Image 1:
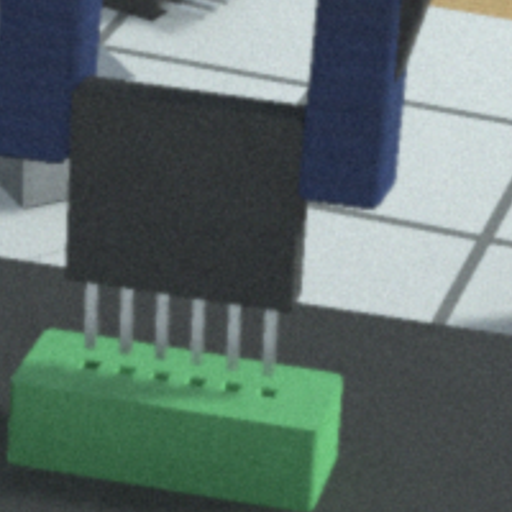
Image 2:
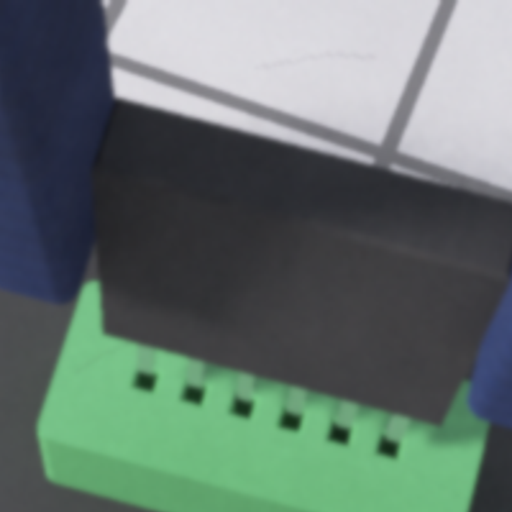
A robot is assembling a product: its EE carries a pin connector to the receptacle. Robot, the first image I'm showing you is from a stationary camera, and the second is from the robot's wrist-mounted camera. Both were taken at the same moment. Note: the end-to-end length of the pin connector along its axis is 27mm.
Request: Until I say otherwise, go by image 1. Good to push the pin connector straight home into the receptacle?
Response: Yes. It's lined up and straight, so guide it straight in.
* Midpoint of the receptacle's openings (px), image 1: (178, 378)
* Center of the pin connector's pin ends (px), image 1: (178, 360)
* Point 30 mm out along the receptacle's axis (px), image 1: (195, 85)
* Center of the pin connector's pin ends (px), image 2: (270, 399)
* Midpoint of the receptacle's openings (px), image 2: (268, 412)
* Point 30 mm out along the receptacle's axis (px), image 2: (311, 175)
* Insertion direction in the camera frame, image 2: [-0.03, 0.26, 0.96]
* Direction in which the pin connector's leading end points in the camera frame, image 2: [-0.04, 0.27, 0.96]
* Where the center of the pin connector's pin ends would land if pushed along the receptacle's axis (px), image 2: (268, 410)
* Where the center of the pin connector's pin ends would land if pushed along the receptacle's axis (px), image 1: (177, 378)
